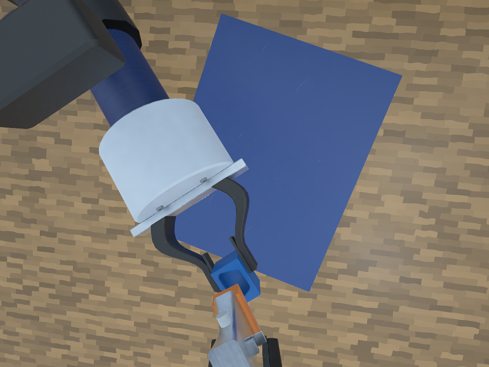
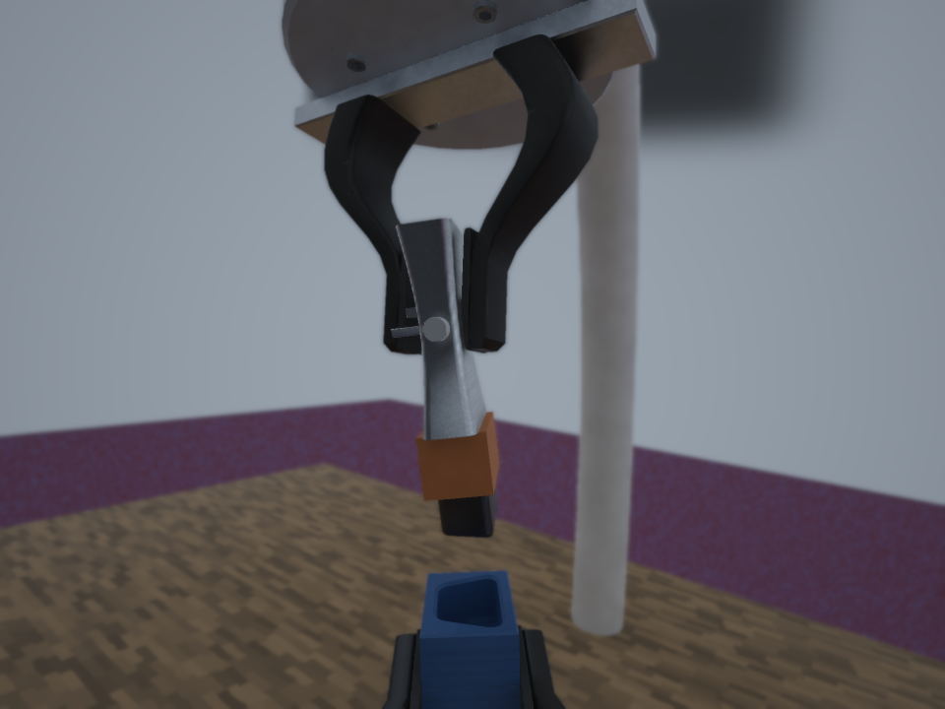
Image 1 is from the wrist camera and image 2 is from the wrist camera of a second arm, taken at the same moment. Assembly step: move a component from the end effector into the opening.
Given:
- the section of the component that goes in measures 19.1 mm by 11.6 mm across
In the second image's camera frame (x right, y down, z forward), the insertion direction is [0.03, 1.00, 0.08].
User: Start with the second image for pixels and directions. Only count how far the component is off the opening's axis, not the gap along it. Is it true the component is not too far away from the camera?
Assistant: No

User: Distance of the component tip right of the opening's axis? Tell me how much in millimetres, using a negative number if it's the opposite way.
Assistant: +1.0

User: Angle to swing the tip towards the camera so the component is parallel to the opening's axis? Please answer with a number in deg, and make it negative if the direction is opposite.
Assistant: -1.1

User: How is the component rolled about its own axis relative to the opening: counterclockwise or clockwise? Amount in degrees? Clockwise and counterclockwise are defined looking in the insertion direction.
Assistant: 6.7° clockwise

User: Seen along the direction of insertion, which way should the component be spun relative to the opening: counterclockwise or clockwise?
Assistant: It should be spun counterclockwise.

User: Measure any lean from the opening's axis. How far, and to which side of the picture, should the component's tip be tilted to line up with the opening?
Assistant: 5.4° to the left

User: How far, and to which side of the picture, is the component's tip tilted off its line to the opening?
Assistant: 5.4° to the right
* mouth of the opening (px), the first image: [235, 284]
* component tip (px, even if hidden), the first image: [235, 301]
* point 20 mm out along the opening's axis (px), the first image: [233, 299]
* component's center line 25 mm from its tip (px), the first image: [236, 324]
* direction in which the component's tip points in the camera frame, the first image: [-0.06, -0.03, 1.00]
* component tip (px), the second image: [470, 523]
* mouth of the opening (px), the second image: [468, 599]
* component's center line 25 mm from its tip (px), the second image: [457, 413]
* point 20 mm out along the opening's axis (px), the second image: [465, 511]
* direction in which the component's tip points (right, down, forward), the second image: [0.12, 0.99, 0.06]
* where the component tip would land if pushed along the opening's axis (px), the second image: [472, 592]
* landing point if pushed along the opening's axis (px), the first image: [236, 289]

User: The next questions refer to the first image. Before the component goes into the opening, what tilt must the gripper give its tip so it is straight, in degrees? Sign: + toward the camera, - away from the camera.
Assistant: +2.6°

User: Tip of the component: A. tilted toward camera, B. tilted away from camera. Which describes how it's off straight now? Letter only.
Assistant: B
